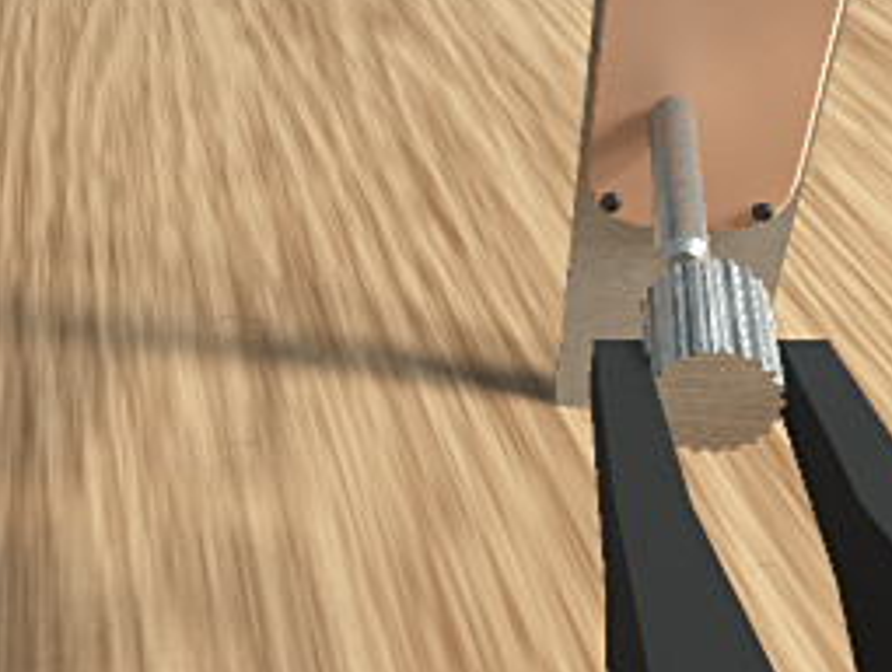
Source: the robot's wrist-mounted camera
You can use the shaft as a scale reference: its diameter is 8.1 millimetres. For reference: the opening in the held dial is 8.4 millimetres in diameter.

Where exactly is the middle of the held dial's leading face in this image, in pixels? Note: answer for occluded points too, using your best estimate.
[704, 309]
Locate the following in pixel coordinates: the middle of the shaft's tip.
[682, 265]
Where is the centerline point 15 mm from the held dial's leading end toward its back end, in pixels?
[710, 378]
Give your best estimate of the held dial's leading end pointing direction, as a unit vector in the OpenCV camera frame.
[0.12, -0.66, 0.74]
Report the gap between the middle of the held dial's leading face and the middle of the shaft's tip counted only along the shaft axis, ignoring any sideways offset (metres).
0.0107
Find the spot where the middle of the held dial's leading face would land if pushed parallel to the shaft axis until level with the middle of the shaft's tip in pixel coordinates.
[699, 266]
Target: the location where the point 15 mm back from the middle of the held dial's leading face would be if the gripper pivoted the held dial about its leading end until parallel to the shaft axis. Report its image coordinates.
[710, 378]
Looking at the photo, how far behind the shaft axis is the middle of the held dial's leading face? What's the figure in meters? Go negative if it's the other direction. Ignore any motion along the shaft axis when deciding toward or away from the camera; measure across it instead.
0.0007
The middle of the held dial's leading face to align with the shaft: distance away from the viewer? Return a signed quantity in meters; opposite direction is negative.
-0.0007
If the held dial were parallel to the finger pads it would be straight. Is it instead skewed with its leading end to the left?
no
